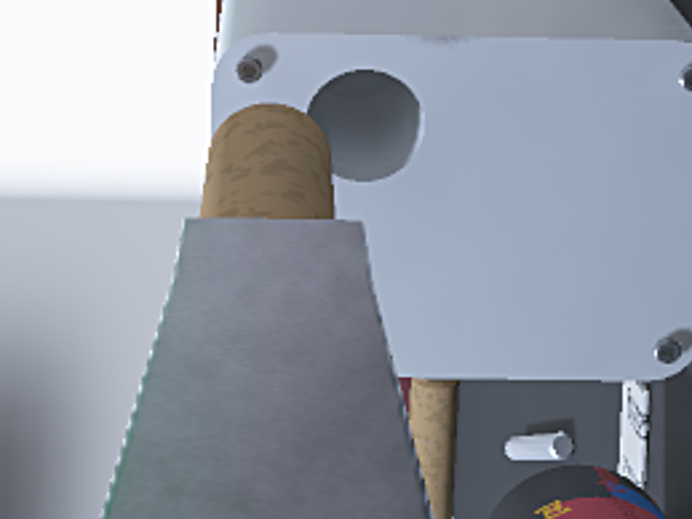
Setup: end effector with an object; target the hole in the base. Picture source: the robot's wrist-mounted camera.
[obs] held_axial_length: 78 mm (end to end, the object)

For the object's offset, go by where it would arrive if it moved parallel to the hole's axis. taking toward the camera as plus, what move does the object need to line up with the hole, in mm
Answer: -0.9 mm

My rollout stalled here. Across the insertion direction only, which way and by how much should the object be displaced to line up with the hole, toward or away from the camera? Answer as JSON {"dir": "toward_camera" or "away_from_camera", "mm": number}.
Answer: {"dir": "away_from_camera", "mm": 0.9}

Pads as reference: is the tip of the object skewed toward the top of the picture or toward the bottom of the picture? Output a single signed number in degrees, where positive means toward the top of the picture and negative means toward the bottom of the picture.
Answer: 0

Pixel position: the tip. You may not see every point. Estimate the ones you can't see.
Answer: (269, 156)

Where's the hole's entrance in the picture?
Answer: (364, 126)

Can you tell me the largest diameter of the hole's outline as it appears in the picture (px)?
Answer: 119 px

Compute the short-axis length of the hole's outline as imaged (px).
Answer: 111 px

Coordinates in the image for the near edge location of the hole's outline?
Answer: (362, 69)

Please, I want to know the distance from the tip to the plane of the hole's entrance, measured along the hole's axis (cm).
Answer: 1.25 cm

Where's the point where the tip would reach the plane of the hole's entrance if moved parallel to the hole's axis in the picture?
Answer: (270, 124)

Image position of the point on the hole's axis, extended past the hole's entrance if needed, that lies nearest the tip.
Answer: (368, 158)

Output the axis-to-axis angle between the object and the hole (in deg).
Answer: 0 deg
